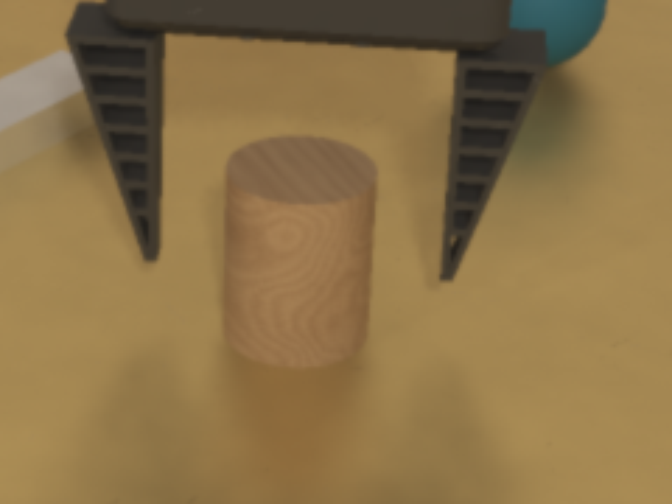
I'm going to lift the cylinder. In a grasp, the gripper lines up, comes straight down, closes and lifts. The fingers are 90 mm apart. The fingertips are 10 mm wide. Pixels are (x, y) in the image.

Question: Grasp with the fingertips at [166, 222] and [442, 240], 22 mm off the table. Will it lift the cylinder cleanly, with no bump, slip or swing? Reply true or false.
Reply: false
